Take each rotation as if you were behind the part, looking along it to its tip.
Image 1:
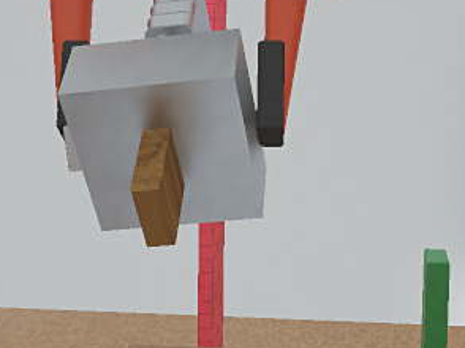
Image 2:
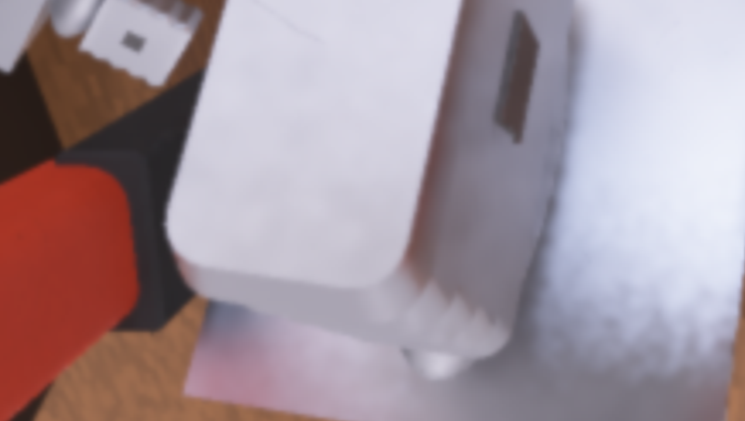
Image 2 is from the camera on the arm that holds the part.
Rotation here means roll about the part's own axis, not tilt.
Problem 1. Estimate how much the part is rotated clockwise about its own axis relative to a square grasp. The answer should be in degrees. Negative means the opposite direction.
8
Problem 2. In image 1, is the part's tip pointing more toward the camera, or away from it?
toward
